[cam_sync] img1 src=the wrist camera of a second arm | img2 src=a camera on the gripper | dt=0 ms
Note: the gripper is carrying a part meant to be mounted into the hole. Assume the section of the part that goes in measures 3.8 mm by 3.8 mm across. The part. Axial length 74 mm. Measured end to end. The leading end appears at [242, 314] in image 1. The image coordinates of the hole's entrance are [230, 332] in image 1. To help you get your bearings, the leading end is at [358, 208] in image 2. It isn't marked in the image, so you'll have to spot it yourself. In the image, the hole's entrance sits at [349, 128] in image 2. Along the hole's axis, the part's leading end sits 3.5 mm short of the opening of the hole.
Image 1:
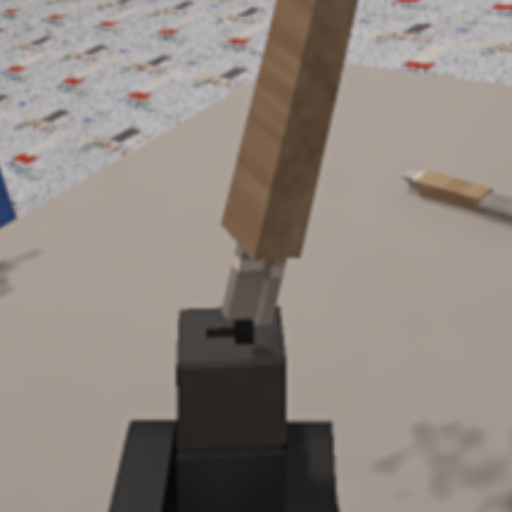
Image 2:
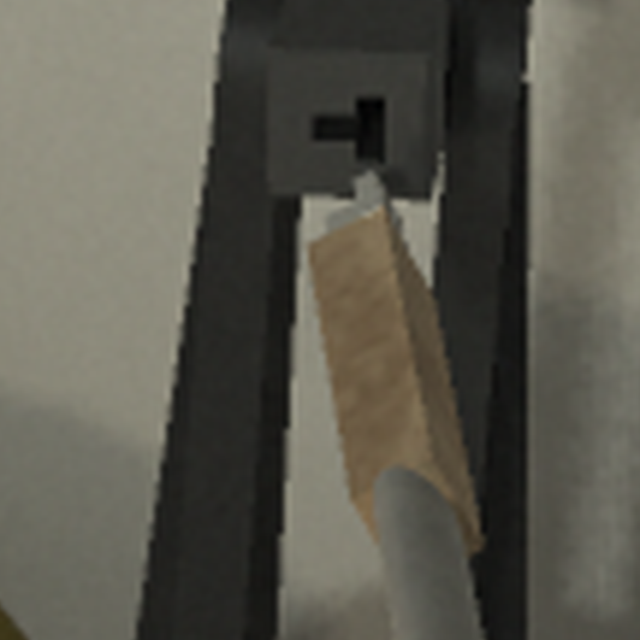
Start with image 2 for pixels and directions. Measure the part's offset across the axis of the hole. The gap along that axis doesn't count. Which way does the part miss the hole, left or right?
right

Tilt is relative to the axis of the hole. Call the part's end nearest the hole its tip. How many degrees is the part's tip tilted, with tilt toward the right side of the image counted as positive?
-12.5°

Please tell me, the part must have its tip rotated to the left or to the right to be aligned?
To the right.

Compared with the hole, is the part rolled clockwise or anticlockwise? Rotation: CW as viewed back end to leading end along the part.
Anticlockwise

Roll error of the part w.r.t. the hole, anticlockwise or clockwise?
Anticlockwise

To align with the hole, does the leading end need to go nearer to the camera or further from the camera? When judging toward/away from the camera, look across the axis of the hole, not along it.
Nearer

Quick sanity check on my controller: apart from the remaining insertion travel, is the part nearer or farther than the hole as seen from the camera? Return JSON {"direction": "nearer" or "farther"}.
{"direction": "farther"}
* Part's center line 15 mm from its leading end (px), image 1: [280, 155]
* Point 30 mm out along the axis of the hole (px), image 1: [228, 14]
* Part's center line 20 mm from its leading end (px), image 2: [394, 397]
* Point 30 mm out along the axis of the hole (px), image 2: [263, 417]
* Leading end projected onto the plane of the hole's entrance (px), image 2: [366, 179]
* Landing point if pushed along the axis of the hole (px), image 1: [242, 351]
